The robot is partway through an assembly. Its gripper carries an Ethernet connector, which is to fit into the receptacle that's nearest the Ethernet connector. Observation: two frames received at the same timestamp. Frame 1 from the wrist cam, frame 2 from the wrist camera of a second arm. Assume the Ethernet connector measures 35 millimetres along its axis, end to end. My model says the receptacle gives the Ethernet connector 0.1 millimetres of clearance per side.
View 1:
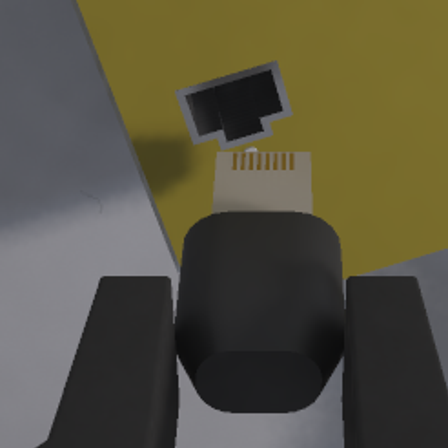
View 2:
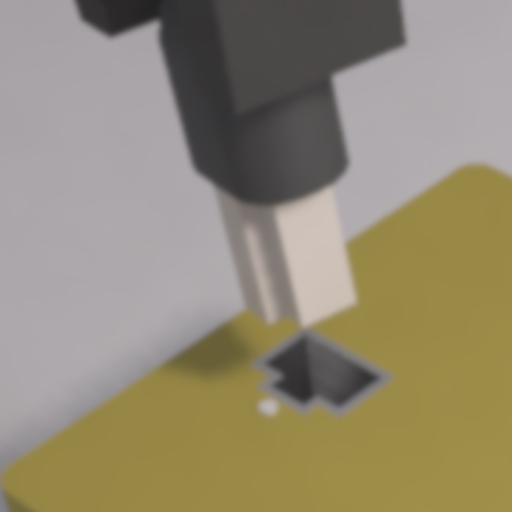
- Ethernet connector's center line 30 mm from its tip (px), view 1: (259, 346)
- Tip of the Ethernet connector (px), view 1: (264, 172)
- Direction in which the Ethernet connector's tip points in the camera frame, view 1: [0.00, -0.56, 0.83]
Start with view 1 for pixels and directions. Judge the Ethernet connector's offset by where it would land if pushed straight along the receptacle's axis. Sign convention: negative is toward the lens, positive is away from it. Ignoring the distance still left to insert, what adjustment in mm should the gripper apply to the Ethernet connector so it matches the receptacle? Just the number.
-2.9
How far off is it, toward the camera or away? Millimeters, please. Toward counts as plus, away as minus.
-2.9 mm
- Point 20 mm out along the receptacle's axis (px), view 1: (256, 191)
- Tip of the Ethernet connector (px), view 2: (302, 296)
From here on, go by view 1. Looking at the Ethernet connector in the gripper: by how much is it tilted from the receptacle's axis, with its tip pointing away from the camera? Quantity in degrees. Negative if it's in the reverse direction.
0
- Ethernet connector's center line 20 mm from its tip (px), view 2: (260, 120)
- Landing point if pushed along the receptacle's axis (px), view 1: (249, 117)
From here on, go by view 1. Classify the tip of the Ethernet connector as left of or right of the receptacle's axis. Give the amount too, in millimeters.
Right, 1.5 mm
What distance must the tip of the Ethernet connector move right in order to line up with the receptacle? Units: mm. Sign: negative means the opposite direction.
-1.5
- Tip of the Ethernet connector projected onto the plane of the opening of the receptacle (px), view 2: (312, 388)
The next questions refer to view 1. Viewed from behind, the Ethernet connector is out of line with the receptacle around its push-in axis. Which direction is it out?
Clockwise
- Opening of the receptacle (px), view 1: (234, 103)
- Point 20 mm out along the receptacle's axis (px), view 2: (306, 221)
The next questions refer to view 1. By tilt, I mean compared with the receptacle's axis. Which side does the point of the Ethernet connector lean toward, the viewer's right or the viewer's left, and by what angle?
The viewer's right, 10°
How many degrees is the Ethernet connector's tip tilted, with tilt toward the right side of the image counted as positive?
10°
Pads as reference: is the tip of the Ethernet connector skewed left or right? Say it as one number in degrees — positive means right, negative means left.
0
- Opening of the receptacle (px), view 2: (322, 370)
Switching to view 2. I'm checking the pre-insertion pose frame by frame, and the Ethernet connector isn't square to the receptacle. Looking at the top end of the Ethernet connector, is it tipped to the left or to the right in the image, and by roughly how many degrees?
To the left, about 6°
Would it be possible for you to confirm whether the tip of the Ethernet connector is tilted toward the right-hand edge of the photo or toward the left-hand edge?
It is tilted toward the right-hand edge.
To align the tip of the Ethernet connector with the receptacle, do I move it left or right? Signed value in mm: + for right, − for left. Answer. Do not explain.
1.3
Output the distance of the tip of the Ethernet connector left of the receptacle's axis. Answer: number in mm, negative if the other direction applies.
1.3
